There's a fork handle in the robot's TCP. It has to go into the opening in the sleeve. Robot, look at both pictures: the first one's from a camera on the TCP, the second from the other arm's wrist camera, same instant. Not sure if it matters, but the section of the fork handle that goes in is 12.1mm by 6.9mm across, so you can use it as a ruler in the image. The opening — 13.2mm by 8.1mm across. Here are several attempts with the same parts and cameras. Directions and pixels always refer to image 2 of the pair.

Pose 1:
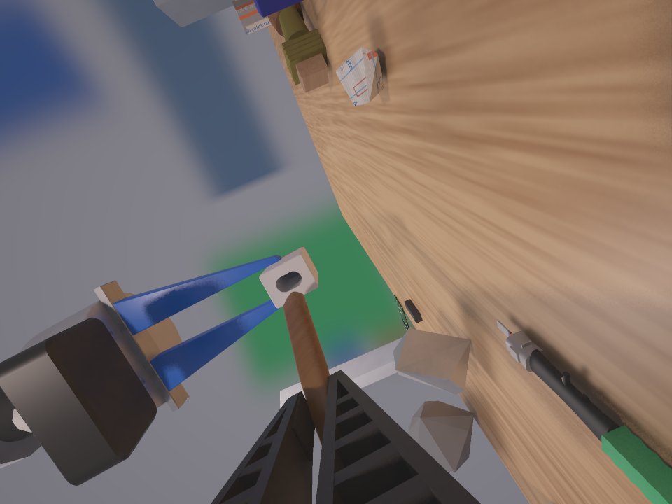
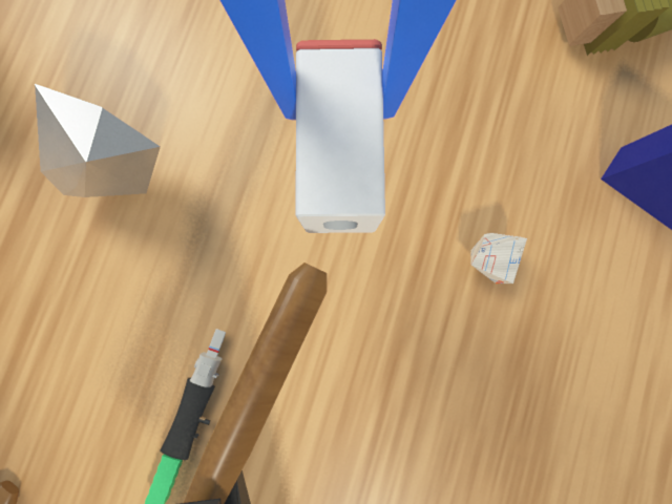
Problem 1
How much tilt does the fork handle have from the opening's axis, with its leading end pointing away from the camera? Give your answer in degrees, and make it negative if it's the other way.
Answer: -2
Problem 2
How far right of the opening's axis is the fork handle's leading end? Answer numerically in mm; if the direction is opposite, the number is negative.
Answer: -5.8
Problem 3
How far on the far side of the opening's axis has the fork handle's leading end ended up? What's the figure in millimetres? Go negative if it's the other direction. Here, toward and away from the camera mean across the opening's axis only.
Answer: -0.4
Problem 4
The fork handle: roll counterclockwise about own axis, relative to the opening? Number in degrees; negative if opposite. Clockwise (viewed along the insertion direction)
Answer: 28
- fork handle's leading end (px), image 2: [315, 267]

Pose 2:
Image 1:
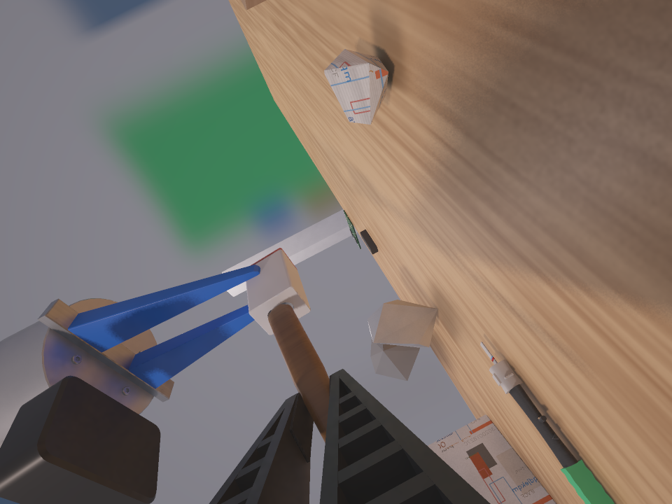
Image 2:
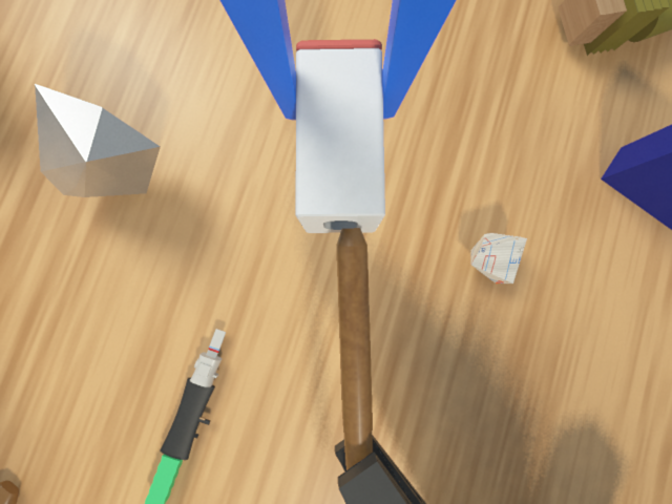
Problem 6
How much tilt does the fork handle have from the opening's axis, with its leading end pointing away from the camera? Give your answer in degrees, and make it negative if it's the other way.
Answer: -9
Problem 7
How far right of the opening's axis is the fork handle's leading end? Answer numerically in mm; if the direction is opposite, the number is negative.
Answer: 2.4
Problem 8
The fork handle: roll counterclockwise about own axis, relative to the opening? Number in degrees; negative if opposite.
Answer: -4
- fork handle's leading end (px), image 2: [350, 228]

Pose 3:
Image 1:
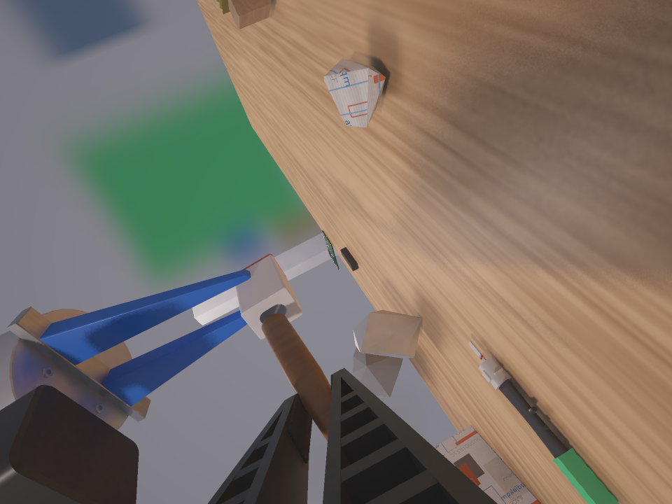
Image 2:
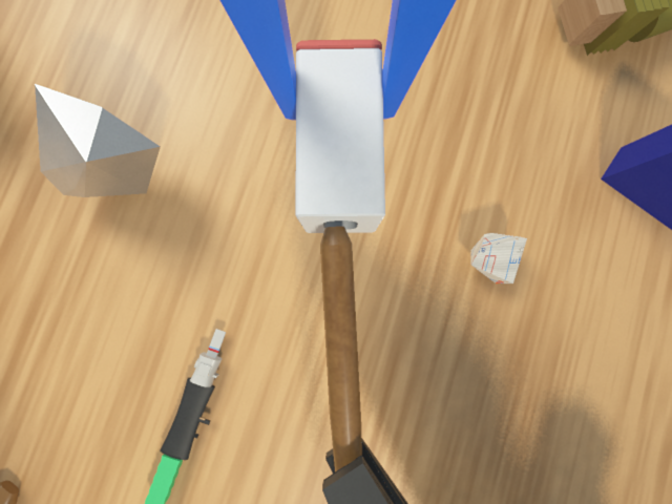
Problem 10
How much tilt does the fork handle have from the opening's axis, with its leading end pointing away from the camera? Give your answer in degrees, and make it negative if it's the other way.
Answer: -8
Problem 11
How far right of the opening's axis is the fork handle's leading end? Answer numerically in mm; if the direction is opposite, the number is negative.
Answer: -1.4
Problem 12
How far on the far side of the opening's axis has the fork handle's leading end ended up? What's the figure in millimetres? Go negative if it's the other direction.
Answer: -1.8
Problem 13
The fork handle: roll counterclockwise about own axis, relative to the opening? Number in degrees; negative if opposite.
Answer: -7
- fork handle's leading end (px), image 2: [334, 227]
